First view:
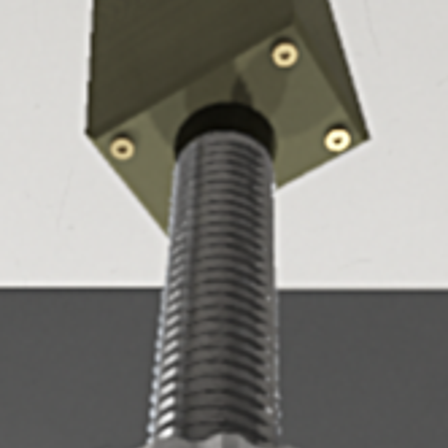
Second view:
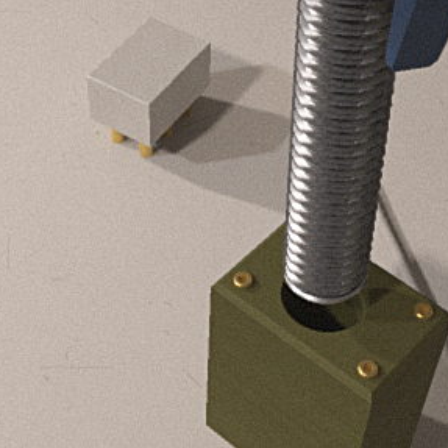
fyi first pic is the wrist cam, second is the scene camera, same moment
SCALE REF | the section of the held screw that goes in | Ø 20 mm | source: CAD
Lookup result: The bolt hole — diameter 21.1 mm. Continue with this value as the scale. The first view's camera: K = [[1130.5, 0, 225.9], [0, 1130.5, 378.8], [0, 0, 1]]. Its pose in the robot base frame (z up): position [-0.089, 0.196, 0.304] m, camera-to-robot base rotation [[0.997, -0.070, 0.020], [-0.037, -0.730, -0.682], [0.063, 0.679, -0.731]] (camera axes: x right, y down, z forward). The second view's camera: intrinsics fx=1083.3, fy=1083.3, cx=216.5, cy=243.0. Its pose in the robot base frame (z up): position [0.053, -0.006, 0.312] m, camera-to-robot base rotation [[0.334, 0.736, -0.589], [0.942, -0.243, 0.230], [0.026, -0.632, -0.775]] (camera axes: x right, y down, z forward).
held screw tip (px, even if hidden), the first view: [224, 172]
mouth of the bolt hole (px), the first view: [225, 148]
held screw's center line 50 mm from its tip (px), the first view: [218, 341]
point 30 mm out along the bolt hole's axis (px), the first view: [235, 235]
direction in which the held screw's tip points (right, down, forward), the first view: [0.02, -0.69, 0.73]
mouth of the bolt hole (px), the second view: [324, 295]
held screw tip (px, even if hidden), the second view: [324, 273]
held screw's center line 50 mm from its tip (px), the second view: [341, 105]
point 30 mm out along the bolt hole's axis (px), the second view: [339, 213]
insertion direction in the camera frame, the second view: [-0.03, 0.63, 0.77]
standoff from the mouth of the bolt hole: 8.1 mm
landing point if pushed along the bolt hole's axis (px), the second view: [321, 294]
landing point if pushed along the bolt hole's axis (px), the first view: [222, 151]

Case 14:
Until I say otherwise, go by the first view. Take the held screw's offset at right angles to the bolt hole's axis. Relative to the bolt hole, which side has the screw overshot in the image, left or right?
Left

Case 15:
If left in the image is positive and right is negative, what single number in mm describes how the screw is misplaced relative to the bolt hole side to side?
+0.7 mm

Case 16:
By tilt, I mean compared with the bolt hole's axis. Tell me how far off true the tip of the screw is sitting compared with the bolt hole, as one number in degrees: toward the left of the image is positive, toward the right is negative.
-4.8°

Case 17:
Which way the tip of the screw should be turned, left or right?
It should be turned to the left.
